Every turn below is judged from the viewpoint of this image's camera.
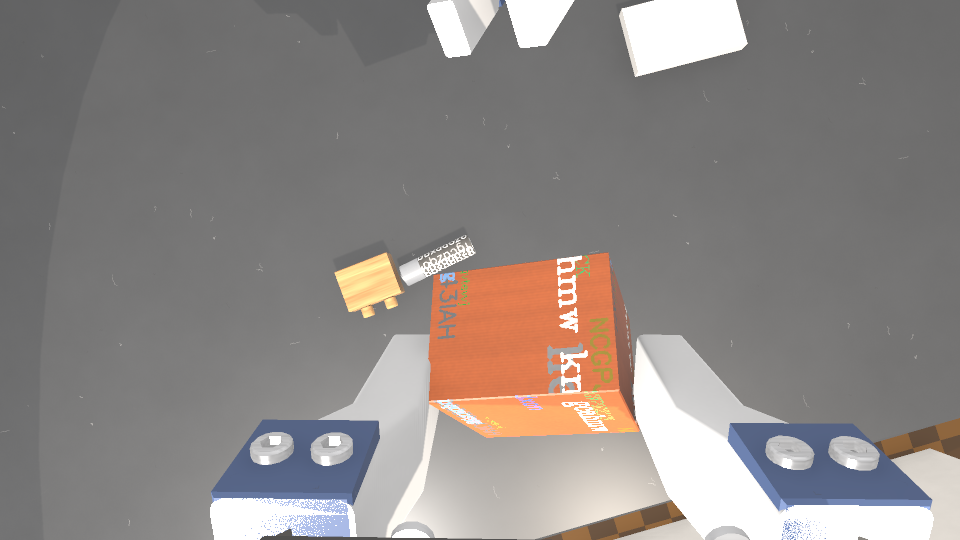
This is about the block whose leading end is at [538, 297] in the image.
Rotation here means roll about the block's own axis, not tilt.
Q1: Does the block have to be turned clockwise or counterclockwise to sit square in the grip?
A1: Clockwise
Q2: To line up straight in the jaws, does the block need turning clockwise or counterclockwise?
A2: Clockwise
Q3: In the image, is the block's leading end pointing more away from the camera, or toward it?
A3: Away
